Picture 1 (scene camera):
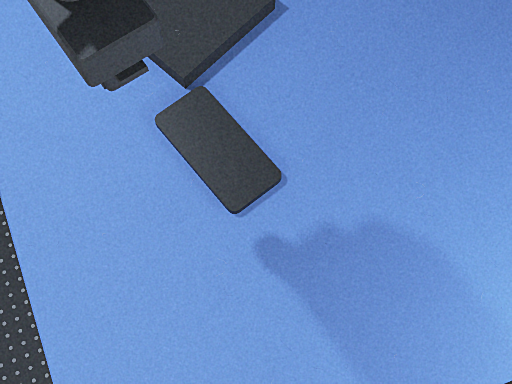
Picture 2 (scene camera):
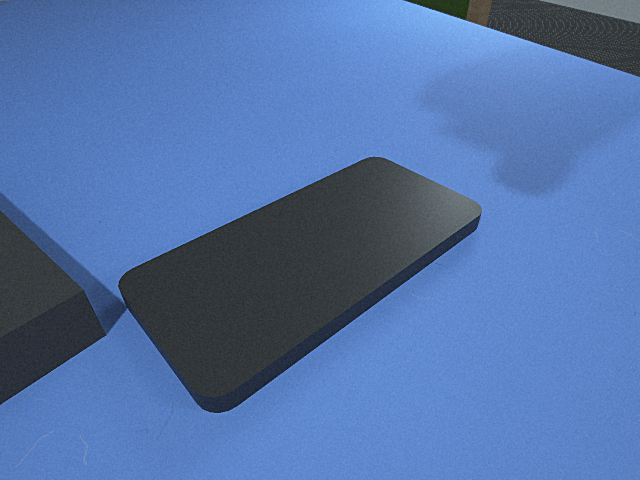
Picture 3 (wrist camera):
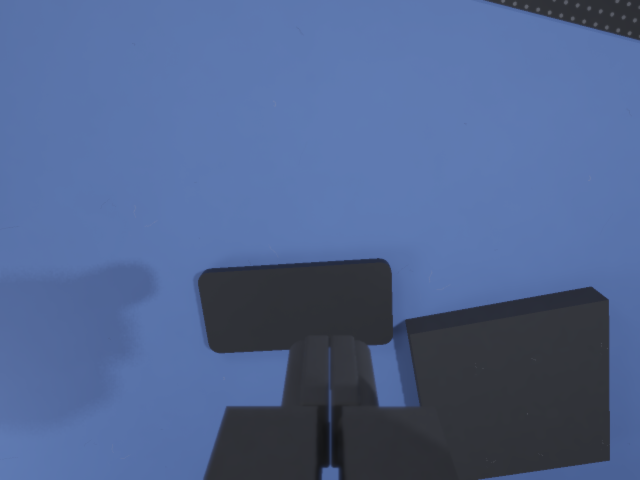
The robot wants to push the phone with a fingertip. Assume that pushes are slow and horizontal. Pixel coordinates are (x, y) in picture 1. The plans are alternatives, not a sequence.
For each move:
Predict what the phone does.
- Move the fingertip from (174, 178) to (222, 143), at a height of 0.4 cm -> It slides along with almost no turn.
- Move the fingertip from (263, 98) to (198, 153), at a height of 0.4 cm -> It slides, and turns counterclockwise by about 20° (seen from above).
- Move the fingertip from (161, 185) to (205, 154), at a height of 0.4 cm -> It slides along with almost no turn.
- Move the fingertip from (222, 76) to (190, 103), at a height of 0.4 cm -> It slides, and turns counterclockwise by about 20° (seen from above).
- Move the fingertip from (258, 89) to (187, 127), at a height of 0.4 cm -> It slides, and turns counterclockwise by about 35° (seen from above).
